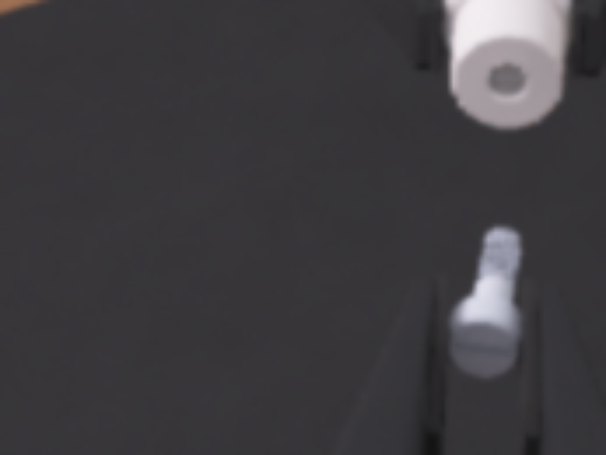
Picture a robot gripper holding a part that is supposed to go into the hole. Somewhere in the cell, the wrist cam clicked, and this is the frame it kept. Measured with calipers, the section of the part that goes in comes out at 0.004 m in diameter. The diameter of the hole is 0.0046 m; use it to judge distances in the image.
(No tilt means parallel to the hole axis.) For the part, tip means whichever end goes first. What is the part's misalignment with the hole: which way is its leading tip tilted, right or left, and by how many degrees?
Right, 5 degrees

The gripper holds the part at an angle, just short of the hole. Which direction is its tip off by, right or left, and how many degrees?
Right, 5 degrees

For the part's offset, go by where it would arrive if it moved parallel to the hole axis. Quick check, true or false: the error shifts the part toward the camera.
False

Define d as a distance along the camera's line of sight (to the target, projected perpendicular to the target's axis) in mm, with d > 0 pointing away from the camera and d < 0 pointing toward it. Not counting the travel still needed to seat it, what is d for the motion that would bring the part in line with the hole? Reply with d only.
-4.4

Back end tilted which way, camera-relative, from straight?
Toward the camera.

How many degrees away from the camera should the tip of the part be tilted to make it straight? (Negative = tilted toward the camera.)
-6°

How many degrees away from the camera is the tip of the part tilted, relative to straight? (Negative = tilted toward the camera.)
6°
